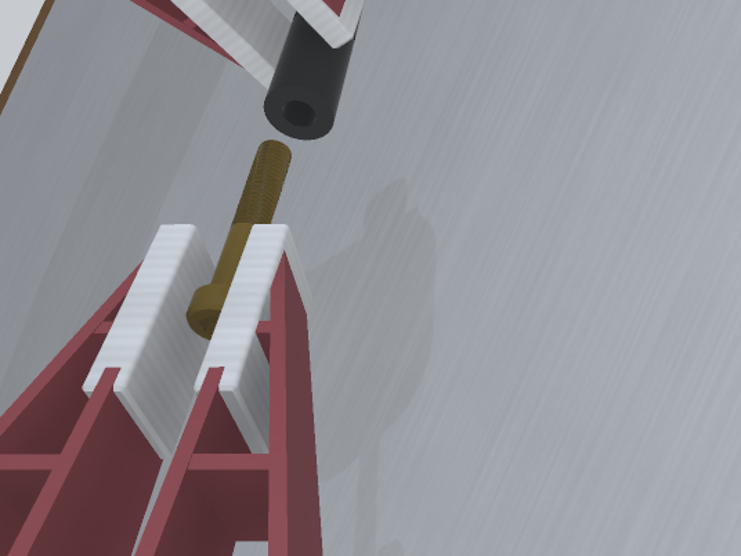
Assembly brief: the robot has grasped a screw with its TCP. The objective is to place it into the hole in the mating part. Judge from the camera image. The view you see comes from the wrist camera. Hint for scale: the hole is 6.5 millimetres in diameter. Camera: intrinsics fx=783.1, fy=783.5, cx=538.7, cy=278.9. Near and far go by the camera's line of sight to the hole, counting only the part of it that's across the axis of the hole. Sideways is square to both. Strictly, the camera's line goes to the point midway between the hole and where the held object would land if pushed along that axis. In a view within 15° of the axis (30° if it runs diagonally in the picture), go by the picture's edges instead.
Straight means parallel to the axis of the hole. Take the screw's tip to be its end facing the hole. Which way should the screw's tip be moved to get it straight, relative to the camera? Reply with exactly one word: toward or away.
toward
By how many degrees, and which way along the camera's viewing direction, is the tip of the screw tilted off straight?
2° away from the camera
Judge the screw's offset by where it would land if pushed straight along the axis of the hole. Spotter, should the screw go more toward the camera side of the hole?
No
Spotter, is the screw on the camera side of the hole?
Yes
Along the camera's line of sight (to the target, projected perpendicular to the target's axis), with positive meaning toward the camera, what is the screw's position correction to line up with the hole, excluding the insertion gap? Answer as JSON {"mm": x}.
{"mm": -2.3}
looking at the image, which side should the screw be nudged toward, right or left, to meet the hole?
right
